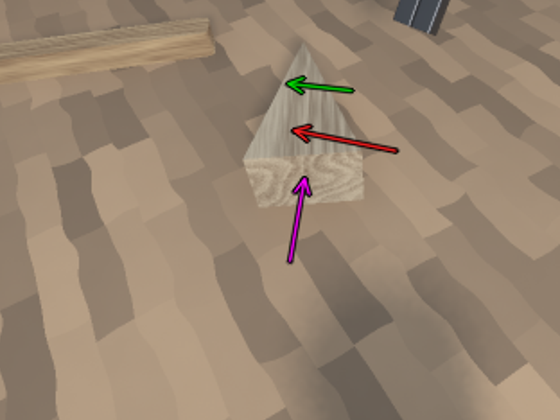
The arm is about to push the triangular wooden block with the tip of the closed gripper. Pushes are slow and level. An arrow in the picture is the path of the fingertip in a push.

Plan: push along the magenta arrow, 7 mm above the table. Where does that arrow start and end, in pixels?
From (289, 261) to (304, 179)

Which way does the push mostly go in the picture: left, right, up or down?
up

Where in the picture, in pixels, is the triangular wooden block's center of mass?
(307, 137)

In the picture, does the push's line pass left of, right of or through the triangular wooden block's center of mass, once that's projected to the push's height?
Through it

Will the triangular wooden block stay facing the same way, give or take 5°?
Yes
